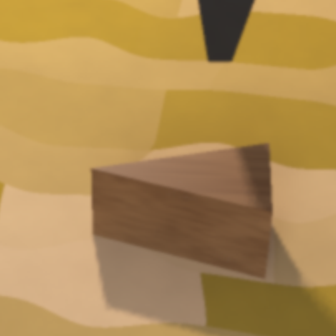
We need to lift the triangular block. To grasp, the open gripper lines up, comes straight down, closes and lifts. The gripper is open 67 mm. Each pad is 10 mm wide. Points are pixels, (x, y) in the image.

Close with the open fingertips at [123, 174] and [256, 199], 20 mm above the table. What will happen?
A finger hits the triangular block on the way in.
